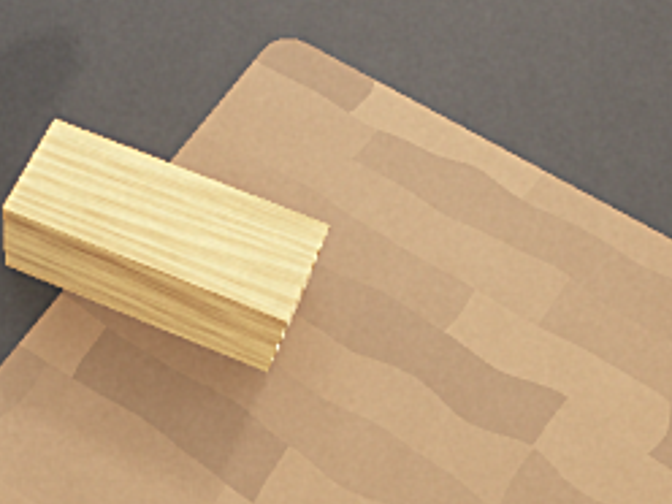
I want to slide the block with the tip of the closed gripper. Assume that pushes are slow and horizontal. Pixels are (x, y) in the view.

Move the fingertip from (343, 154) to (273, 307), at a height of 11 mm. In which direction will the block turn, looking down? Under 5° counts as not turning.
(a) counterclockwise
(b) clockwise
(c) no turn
b
